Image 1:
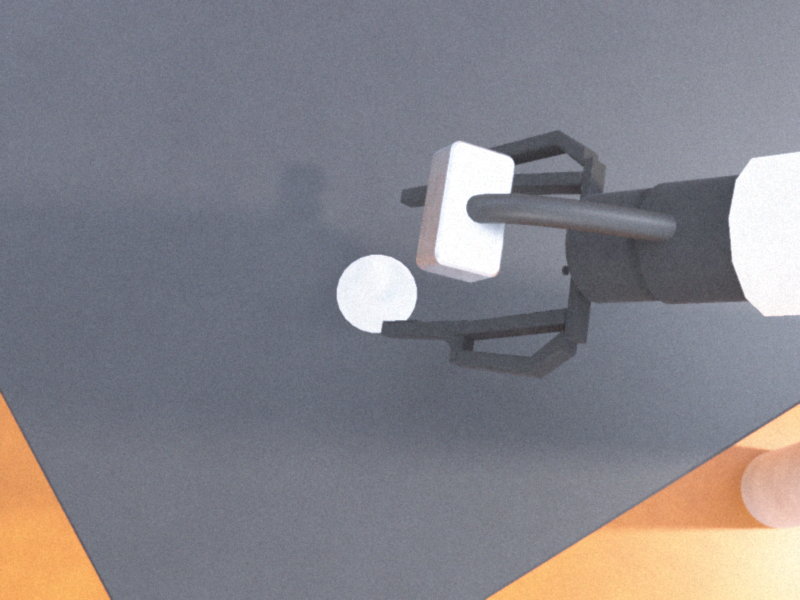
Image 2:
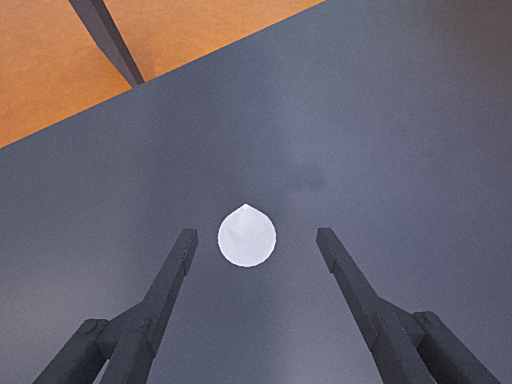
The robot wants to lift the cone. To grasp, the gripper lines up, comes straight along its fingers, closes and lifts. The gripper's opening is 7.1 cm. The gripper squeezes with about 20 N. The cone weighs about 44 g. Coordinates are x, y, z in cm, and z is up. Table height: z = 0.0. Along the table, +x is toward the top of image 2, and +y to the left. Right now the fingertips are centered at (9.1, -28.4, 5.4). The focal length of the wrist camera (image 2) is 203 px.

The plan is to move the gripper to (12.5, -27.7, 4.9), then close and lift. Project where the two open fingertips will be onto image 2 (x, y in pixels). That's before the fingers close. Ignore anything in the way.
(195, 187) and (298, 187)

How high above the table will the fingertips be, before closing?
4.9 cm

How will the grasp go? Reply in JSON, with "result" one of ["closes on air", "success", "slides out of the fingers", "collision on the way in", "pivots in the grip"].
{"result": "success"}
